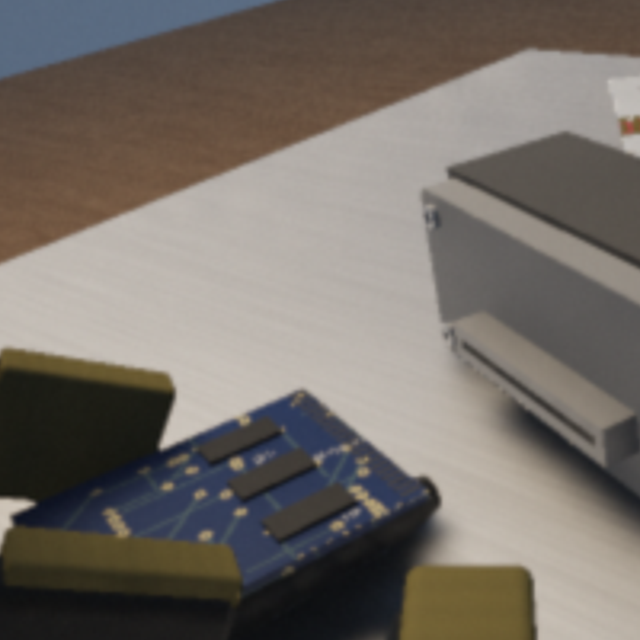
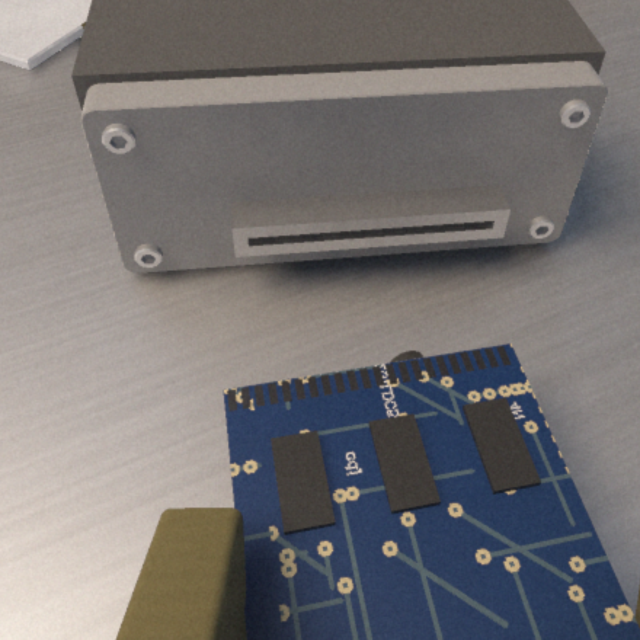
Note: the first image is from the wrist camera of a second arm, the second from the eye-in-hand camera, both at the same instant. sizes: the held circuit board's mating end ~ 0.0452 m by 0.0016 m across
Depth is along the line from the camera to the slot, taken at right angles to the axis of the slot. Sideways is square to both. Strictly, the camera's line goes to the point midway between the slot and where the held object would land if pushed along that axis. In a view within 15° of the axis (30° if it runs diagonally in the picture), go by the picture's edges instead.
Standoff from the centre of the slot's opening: 29.6 mm
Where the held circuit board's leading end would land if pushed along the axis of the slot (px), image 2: (347,234)
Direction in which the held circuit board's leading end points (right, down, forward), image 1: [0.81, -0.28, 0.52]
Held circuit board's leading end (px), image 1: (361,437)
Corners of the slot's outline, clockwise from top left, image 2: (247,238), (494,220), (492,228), (248,246)
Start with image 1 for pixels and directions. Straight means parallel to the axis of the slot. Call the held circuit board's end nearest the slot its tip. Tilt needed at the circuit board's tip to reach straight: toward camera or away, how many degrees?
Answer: Toward, 4°
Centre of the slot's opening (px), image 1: (522,388)
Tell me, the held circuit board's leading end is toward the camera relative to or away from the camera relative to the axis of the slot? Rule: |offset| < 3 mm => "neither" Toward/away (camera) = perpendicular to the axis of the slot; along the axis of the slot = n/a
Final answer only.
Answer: Away
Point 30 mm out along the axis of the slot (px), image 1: (371,452)
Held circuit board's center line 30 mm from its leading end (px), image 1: (195,516)
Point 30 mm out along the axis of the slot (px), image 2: (402,368)
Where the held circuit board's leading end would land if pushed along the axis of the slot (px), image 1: (508,376)
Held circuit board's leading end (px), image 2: (371,367)
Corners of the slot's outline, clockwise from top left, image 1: (460,338), (594,436), (595,448), (462,347)
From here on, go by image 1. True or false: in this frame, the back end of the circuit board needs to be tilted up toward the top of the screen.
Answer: True
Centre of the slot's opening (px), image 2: (373,233)
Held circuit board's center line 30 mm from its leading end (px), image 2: (425,564)
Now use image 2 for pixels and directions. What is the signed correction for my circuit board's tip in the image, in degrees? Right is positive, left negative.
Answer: 4°
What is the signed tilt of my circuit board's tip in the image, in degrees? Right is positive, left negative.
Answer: -4°
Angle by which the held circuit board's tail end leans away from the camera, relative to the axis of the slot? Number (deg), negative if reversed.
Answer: 1
